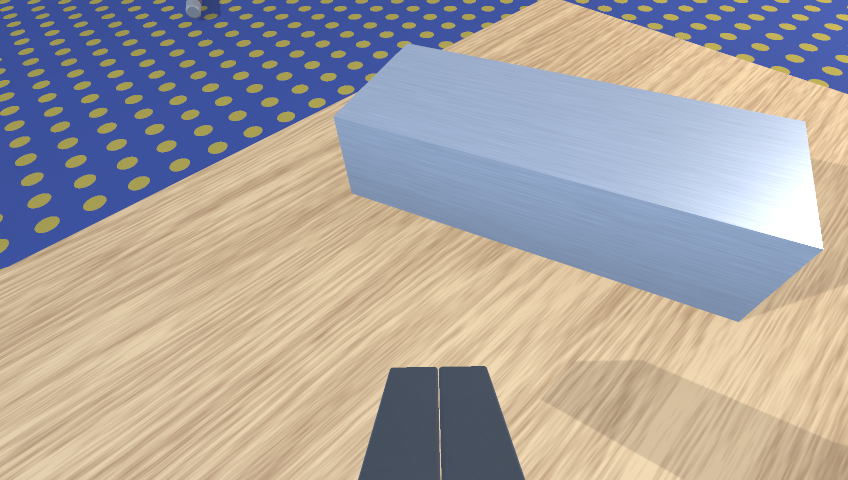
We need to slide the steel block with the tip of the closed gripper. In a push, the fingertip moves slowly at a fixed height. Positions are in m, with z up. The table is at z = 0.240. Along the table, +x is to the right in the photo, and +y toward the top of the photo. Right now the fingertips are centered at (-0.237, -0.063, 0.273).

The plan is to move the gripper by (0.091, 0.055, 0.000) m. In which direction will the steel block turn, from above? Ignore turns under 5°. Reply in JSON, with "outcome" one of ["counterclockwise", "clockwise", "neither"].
{"outcome": "counterclockwise"}

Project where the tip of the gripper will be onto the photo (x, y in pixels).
(753, 193)

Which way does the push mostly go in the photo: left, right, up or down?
right

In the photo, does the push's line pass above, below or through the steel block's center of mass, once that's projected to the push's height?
Below it
